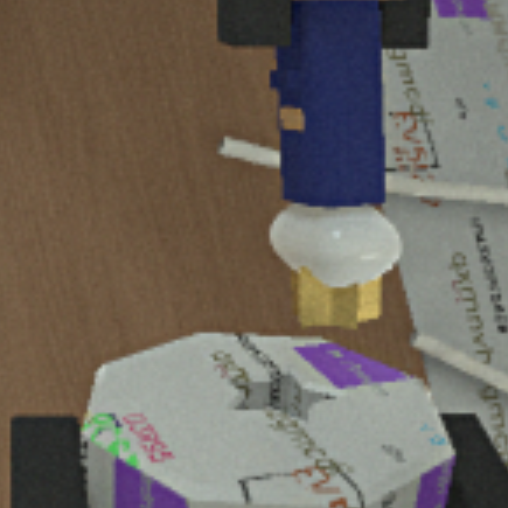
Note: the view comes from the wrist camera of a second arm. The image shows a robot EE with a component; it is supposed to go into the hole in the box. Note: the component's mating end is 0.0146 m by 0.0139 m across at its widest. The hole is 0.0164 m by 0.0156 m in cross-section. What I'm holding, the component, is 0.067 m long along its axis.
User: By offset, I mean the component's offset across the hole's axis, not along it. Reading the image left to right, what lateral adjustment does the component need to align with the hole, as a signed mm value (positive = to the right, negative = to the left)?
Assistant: -7 mm
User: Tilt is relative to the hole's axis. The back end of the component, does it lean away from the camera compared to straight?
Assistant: Yes
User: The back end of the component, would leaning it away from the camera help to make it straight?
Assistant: No
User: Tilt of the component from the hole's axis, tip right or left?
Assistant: right
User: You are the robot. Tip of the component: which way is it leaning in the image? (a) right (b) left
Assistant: a
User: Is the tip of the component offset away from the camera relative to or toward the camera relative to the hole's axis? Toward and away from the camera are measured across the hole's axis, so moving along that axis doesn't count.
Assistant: away
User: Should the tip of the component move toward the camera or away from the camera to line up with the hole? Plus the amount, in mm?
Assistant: toward, 26 mm
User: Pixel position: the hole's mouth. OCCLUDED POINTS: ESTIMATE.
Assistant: x=280, y=391
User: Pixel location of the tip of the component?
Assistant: x=334, y=319
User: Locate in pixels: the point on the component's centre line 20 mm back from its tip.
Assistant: x=332, y=193
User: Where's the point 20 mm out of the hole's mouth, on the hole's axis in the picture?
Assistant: x=291, y=252
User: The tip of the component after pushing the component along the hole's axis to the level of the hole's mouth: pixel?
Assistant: x=333, y=327
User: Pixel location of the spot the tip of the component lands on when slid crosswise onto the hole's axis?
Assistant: x=280, y=381
